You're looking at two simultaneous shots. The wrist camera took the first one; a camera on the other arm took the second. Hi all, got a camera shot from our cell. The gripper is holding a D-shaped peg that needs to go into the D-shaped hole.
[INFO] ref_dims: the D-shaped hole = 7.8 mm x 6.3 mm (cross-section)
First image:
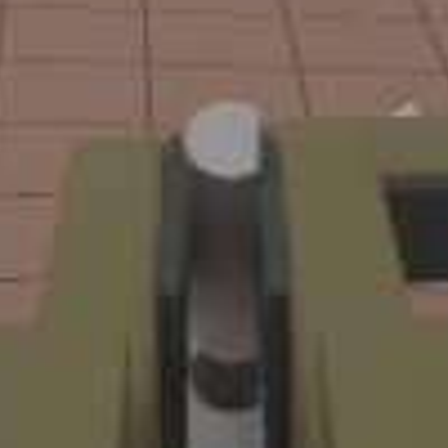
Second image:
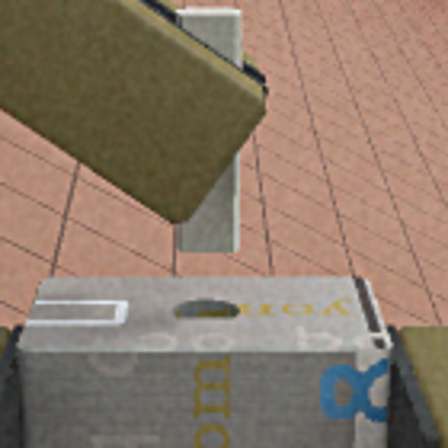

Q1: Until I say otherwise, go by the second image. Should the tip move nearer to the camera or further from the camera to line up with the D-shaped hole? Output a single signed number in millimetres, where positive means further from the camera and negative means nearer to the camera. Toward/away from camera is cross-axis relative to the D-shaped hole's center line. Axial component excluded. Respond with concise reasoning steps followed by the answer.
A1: The second image: tip at [207, 247], D-shaped hole at [205, 311]
The first image: tip at [232, 325], D-shaped hole at [233, 373]
Let g be the gap along the axis, d the offset away from the second image's camera, and s the offset to the right in the second image
s ≈ 0.2 mm
In the second image it looks 7.1 mm out along the axis: 0.94 g + 0.34 d = 7.1
In the first image it looks 0.0 mm across the axis (right is positive): -1.0 d - 0.01 s = 0.0
Solving: g = 7.6 mm, d = 0.0 mm
=> 0.0
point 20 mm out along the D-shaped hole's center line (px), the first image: [232, 246]
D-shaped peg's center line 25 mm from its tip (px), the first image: [231, 151]
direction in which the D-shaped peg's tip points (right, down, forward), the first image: [0.02, 0.70, 0.71]
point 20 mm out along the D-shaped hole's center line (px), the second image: [205, 139]
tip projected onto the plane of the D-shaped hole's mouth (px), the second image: [207, 311]
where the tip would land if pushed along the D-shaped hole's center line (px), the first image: [233, 371]
